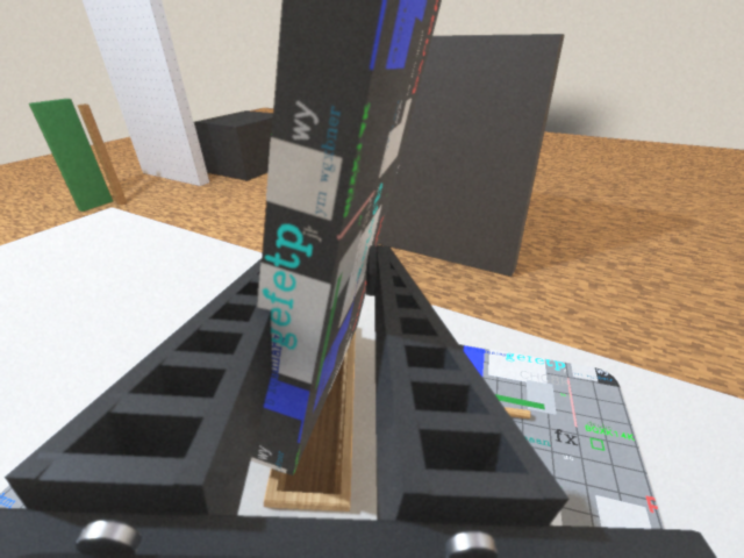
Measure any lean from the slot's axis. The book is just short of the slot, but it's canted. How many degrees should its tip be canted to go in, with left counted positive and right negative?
-4°
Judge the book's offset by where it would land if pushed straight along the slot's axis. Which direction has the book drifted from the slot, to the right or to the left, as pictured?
It has drifted to the left.
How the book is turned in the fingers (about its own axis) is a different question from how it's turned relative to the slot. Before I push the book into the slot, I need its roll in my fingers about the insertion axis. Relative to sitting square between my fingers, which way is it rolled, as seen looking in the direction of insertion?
Clockwise
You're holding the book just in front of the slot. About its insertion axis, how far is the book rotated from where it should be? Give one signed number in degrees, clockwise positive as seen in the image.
+14°
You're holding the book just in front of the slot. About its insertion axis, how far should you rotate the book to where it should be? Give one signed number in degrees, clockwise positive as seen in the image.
-14°
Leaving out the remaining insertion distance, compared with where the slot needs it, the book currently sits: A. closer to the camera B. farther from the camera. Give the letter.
B
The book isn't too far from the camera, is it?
Yes, it is.
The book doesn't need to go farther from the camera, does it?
No, it doesn't.
